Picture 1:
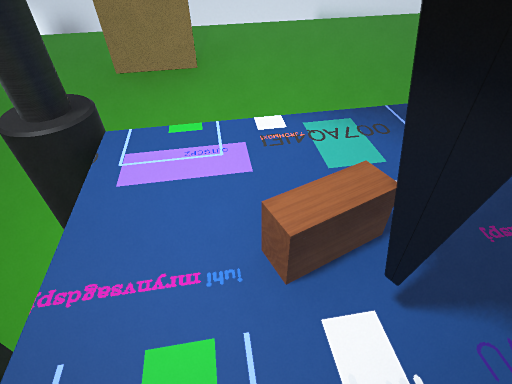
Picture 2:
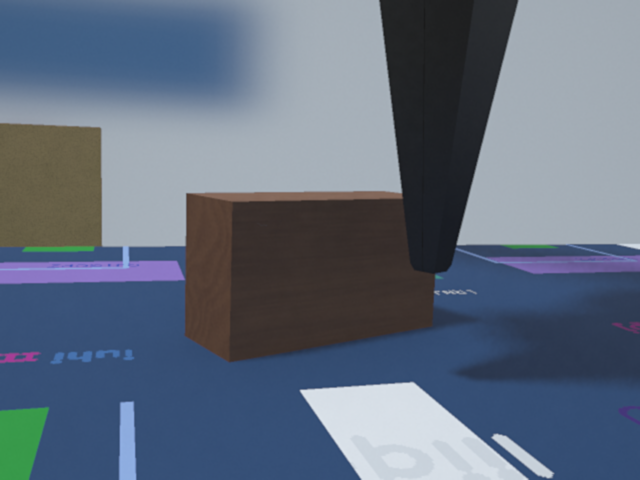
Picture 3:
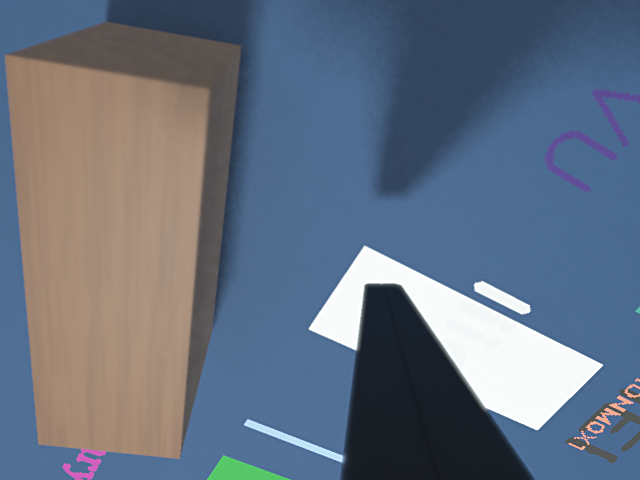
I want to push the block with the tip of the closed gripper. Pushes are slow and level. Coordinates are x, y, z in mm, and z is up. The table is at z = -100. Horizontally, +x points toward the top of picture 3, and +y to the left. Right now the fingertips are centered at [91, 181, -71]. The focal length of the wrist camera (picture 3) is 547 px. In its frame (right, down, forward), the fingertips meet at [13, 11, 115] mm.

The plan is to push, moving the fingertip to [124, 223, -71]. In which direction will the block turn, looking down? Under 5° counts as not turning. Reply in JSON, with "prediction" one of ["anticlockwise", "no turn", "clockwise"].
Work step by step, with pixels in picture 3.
The push goes from [380, 294] to [157, 140].
In picture 3, it goes mostly left.
The center of mass is at [142, 239]. Projected to the push's height, it's at [133, 254].
The push's line passes above the center of mass.
Pushing left, above the center of mass, turns it counterclockwise.
Answer: {"prediction": "anticlockwise"}
